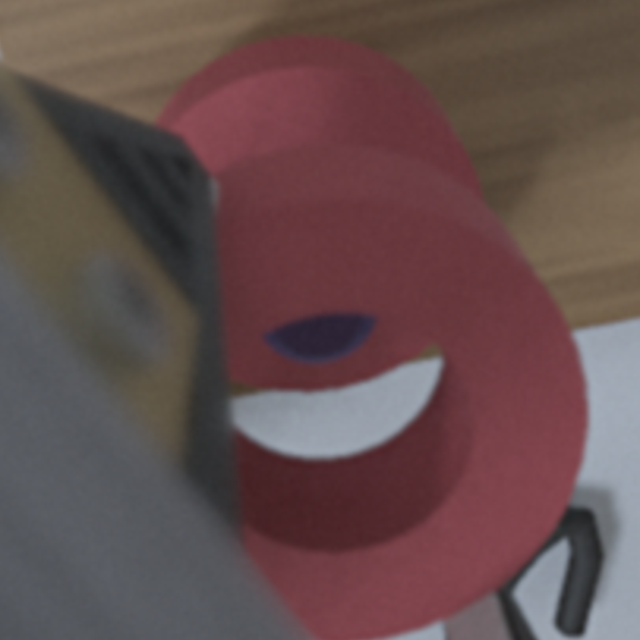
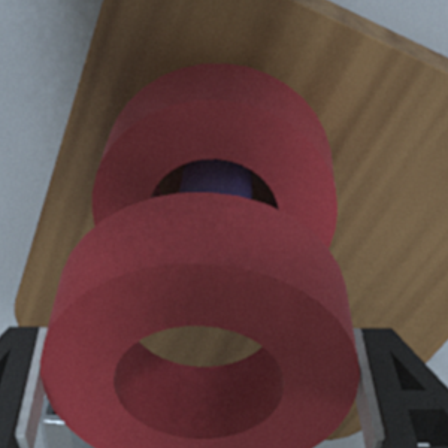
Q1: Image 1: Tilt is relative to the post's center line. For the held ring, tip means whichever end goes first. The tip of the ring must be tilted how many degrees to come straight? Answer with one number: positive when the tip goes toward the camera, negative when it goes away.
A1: +3°
